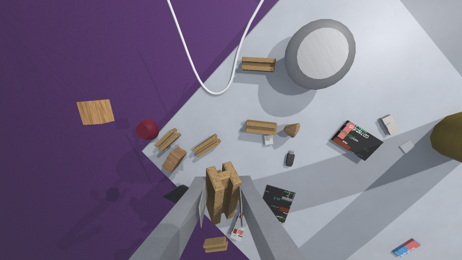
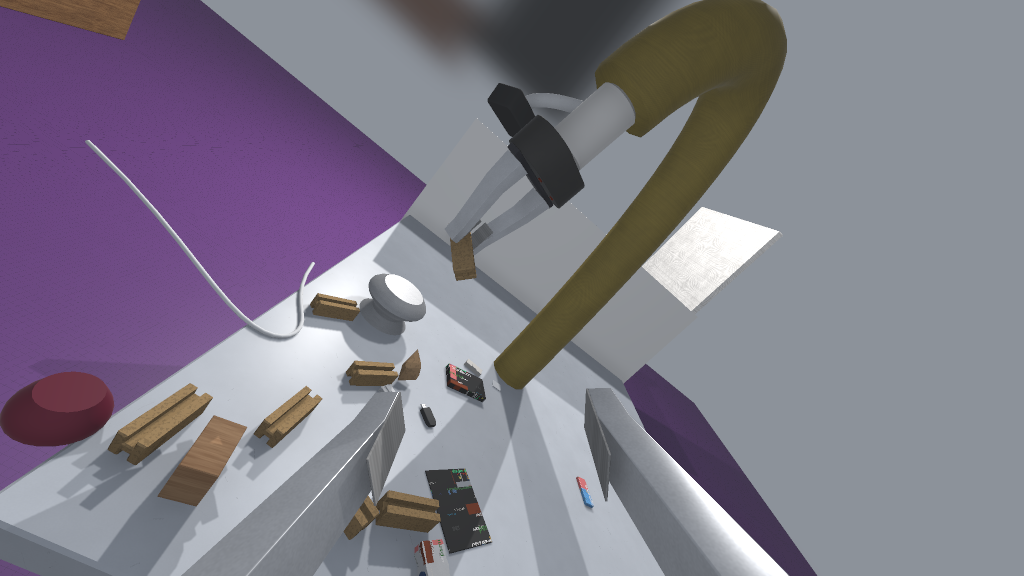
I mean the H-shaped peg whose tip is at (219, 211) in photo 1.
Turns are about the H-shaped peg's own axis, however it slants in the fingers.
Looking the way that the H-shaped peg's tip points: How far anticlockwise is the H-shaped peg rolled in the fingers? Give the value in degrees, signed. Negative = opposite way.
23
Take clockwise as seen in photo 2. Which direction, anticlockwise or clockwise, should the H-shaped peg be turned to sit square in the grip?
Anticlockwise
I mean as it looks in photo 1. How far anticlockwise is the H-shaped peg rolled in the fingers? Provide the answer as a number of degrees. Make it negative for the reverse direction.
23
